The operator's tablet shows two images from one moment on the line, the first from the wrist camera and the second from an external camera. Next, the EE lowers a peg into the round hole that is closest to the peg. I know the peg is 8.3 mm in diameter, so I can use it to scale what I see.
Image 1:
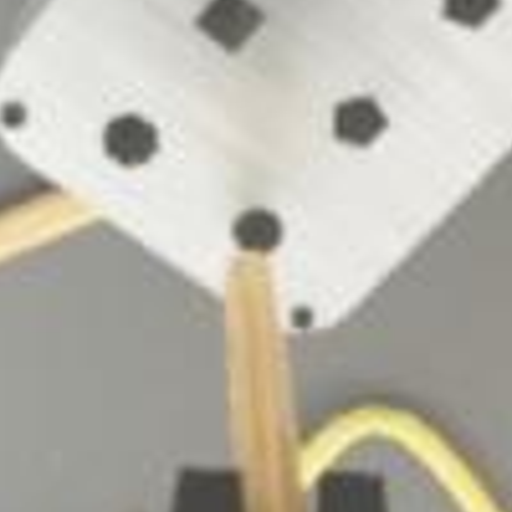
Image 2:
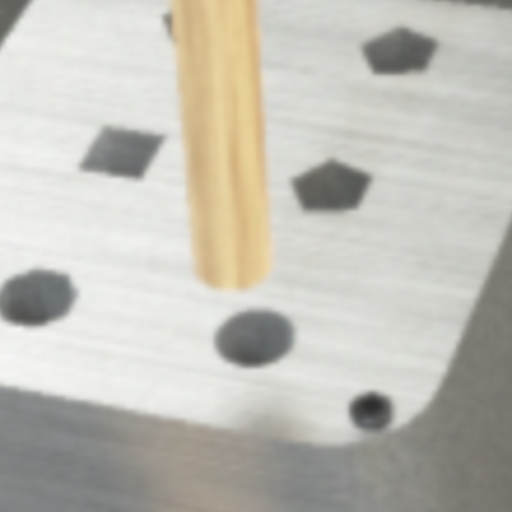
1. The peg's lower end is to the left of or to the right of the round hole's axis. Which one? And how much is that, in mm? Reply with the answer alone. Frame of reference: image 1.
left, 1.4 mm
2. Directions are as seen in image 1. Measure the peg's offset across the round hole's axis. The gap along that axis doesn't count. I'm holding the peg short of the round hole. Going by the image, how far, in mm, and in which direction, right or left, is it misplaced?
1.4 mm, left
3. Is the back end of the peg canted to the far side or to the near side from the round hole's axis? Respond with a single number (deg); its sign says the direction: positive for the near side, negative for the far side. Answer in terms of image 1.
-1
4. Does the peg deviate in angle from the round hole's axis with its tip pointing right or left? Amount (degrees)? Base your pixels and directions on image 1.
left, 3 degrees
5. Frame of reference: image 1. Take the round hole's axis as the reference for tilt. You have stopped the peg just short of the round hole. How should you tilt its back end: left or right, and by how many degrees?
Left, 3°
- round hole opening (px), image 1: (258, 232)
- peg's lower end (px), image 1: (249, 274)
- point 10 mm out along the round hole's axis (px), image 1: (258, 263)
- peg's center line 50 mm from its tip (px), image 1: (269, 473)
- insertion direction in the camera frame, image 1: [-0.02, -0.57, 0.82]
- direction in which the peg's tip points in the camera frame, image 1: [-0.07, -0.57, 0.82]
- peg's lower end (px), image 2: (232, 264)
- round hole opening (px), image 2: (254, 338)
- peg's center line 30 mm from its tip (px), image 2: (216, 33)
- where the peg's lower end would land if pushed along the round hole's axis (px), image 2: (245, 347)
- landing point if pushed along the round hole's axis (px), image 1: (249, 237)
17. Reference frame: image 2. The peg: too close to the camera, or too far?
Too close
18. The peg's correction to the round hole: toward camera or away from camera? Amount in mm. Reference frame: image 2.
Away from camera, 1.2 mm.
